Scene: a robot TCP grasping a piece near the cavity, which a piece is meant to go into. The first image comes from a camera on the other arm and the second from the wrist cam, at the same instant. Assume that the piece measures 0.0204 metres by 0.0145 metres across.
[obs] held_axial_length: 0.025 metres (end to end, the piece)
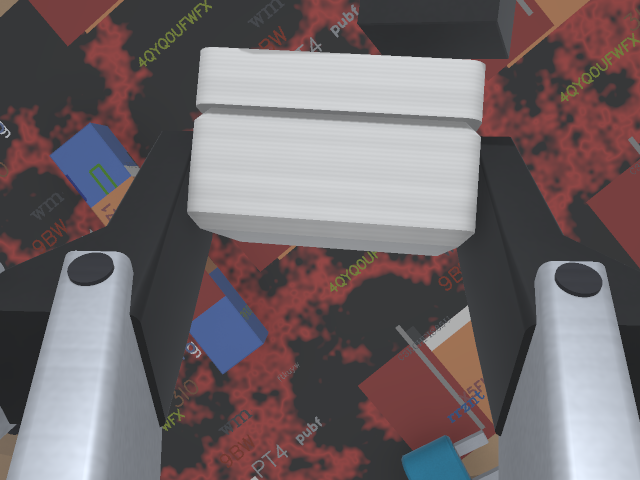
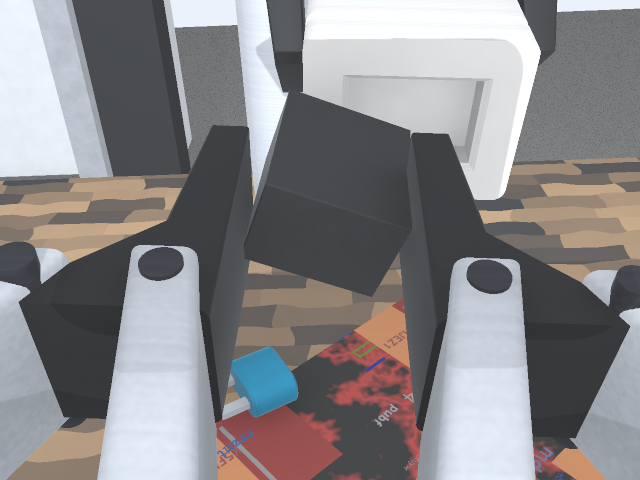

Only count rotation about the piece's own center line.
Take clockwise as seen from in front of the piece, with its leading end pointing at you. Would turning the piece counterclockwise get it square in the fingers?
no
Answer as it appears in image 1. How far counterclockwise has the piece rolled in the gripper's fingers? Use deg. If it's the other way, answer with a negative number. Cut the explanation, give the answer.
17
